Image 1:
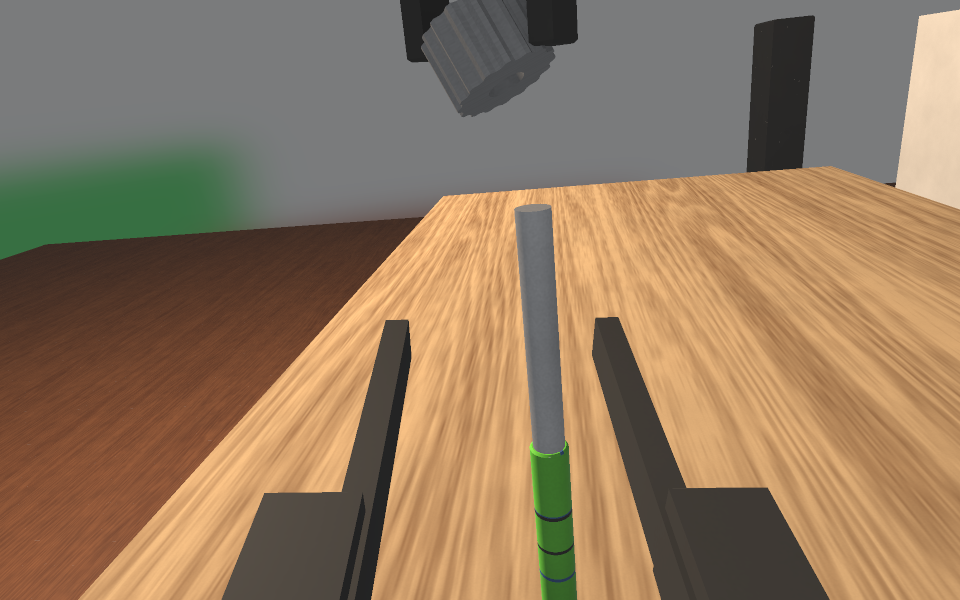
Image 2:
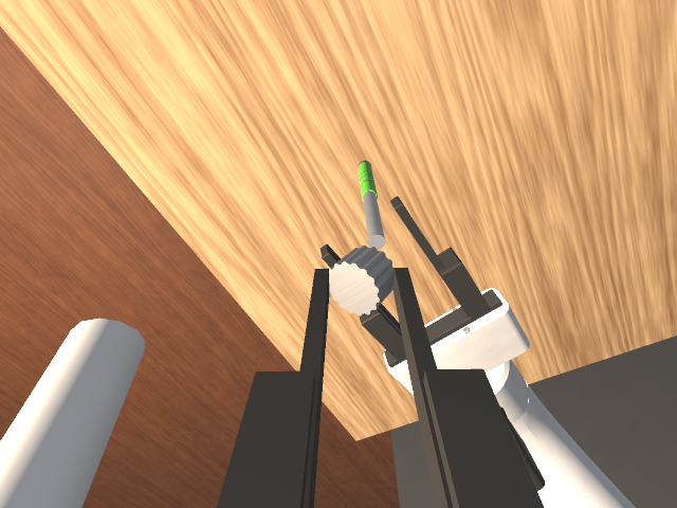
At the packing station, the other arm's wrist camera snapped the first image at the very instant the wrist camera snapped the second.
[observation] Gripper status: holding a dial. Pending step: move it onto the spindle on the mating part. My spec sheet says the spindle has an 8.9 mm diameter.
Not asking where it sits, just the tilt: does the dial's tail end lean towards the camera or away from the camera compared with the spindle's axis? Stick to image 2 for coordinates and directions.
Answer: towards
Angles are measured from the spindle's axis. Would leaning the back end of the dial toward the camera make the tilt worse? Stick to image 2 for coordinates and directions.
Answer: Yes
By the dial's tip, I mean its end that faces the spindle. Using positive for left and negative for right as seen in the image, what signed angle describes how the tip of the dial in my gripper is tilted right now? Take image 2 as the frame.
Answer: -30.3°
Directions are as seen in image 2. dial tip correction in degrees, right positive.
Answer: -30.3
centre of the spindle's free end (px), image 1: (532, 207)
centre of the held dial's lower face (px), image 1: (506, 84)
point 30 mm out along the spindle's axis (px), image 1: (523, 74)
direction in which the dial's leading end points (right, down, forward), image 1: [0.49, 0.87, -0.01]
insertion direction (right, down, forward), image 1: [0.10, 0.93, 0.34]
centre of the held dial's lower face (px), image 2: (371, 271)
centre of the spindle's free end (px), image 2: (376, 242)
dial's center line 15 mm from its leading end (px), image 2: (354, 287)
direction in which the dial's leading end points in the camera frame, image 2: [0.51, -0.41, 0.76]
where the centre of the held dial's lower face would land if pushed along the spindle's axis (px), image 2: (367, 242)
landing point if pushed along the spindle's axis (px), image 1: (516, 207)
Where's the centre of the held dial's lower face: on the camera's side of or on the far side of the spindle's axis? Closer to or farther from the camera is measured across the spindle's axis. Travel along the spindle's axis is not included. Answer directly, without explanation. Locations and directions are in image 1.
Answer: far side
